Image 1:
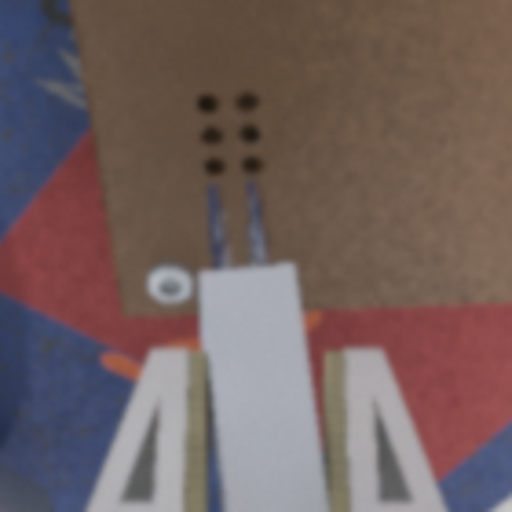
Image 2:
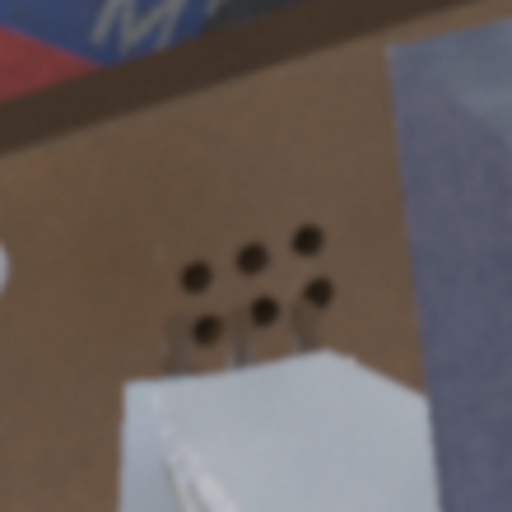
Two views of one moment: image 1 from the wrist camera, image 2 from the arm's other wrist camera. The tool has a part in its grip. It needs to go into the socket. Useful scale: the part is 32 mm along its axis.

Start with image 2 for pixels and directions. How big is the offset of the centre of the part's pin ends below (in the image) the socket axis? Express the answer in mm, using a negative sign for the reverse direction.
1.1
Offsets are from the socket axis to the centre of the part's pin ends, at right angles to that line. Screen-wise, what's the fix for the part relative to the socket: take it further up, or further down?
Take it further up on the screen.
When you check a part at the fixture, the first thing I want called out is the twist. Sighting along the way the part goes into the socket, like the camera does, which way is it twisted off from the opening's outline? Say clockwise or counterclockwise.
clockwise
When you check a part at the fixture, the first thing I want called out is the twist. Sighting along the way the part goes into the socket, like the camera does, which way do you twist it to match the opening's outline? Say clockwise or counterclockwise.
counterclockwise
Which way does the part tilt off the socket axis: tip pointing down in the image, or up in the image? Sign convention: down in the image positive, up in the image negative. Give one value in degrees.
-12
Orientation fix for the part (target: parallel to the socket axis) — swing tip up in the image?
No
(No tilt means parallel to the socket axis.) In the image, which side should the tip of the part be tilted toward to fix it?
Left
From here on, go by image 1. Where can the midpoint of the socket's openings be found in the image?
(230, 136)
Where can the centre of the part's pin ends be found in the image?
(234, 207)
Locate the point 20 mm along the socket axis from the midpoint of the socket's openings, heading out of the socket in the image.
(225, 284)
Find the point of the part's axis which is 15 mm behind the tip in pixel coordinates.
(253, 358)
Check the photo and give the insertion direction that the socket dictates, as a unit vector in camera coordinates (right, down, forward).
[0.02, -0.71, 0.71]
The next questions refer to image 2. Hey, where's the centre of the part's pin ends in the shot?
(243, 342)
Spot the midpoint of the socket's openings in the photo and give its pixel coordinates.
(259, 287)
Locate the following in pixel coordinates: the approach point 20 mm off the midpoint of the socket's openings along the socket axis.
(405, 414)
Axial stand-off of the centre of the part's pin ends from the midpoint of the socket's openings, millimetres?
6.0 mm
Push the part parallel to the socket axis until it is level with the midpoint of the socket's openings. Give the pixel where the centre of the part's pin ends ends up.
(207, 307)
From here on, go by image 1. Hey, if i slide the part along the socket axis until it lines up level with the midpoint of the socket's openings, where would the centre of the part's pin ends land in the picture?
(235, 166)
